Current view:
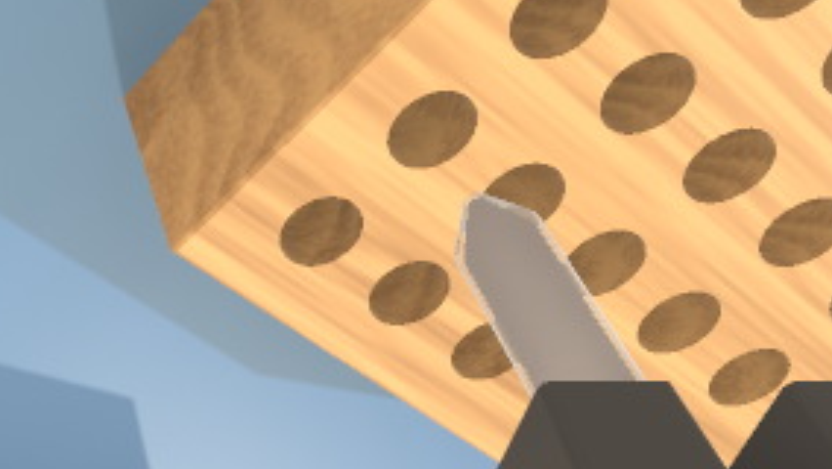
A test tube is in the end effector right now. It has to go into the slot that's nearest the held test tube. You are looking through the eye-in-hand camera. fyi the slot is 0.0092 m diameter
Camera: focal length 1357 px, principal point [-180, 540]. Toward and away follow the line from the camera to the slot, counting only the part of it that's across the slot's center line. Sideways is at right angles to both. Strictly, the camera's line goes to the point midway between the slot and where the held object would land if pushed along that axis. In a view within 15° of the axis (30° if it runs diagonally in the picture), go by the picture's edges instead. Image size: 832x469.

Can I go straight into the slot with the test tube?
Yes. It's lined up and straight, so slide it straight in.
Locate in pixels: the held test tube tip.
[473, 200]
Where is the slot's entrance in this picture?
[432, 130]
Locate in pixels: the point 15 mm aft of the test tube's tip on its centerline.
[528, 291]
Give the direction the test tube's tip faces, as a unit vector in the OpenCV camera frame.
[0.00, -0.72, 0.69]
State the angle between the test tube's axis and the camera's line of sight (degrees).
40 deg
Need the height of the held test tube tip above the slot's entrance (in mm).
13.7 mm
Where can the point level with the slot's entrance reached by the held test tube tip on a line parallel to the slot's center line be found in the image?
[430, 129]
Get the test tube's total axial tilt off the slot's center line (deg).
0 deg
